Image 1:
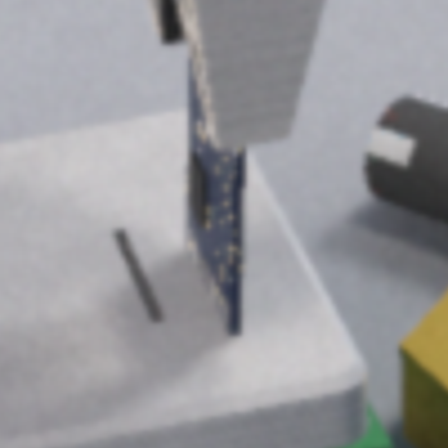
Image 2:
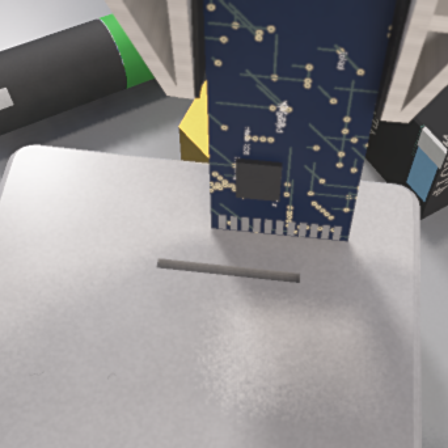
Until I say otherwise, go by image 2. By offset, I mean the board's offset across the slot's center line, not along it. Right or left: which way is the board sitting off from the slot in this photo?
right
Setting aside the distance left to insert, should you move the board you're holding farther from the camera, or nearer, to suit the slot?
Nearer
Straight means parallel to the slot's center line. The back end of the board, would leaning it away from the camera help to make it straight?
No
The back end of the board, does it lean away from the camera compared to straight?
Yes
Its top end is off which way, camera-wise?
Away from the camera.
